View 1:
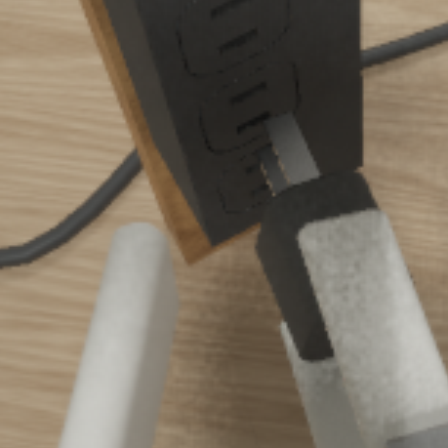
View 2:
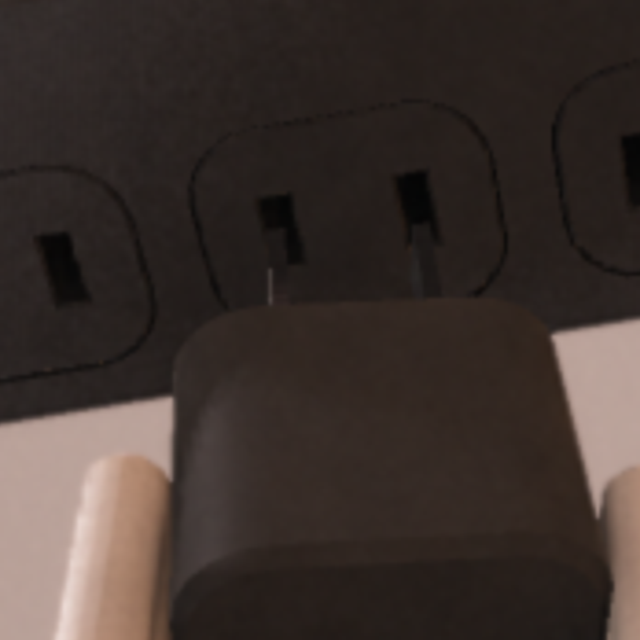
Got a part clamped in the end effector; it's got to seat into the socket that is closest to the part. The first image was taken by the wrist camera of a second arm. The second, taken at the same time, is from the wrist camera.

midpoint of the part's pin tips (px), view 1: [272, 131]
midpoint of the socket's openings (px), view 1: [251, 108]
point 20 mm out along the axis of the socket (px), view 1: [297, 182]
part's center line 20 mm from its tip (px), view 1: [309, 214]
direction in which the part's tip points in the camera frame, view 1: [-0.42, -0.79, 0.44]
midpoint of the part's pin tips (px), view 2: [348, 252]
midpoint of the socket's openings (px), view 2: [349, 221]
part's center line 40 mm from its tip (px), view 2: [388, 602]
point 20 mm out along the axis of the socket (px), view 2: [351, 346]
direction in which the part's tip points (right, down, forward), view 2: [-0.09, -0.57, 0.82]
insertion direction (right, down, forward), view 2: [-0.03, -0.47, 0.88]
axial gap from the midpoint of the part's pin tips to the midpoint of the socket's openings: 7 mm
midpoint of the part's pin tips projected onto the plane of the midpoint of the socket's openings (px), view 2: [347, 211]
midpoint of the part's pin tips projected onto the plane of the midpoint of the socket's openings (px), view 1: [256, 105]
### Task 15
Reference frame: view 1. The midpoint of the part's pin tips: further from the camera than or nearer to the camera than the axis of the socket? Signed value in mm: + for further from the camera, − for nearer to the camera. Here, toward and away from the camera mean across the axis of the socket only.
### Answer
0
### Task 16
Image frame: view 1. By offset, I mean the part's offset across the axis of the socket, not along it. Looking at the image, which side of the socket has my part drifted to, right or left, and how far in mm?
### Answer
Right, 1 mm
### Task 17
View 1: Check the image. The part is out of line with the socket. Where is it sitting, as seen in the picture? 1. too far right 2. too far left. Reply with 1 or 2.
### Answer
1
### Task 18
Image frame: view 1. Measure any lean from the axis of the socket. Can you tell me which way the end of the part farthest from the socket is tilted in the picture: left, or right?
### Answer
Left
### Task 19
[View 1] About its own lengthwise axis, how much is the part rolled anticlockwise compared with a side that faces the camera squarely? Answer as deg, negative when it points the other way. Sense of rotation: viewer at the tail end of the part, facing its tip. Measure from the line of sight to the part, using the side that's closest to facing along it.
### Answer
-18
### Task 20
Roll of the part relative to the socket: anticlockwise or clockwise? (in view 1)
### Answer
clockwise
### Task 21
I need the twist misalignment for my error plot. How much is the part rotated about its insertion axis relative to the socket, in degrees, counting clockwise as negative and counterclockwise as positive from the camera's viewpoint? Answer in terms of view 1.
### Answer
-11°
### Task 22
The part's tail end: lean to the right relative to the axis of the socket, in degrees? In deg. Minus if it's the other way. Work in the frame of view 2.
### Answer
3
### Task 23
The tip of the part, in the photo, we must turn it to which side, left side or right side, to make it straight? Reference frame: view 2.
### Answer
right
